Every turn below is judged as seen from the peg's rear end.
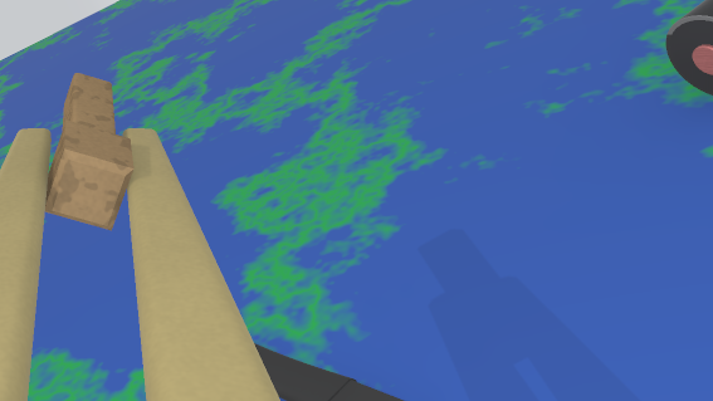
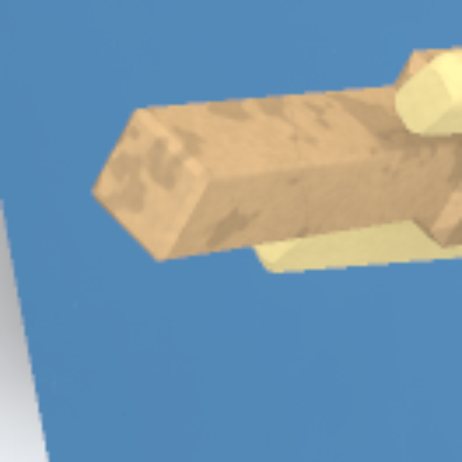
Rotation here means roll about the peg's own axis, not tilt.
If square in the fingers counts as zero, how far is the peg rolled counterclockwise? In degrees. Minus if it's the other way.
-17
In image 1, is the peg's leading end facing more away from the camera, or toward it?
away
